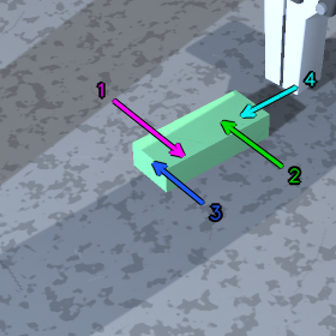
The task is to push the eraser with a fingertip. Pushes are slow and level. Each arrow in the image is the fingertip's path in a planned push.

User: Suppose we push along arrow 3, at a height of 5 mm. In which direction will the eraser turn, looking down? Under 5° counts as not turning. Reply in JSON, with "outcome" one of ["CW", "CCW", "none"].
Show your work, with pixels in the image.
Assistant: The push goes from (202, 202) to (154, 163).
In the image, it goes mostly left.
The center of mass is at (202, 139).
The push's line passes below the center of mass.
Pushing left, below the center of mass, turns it clockwise.
Answer: {"outcome": "CW"}
